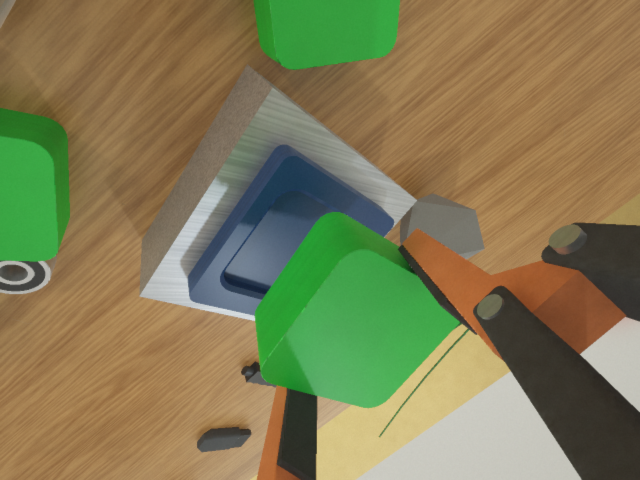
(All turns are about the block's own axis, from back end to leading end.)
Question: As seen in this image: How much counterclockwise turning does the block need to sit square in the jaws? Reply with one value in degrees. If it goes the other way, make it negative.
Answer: -6
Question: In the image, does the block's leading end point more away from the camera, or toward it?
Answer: Away
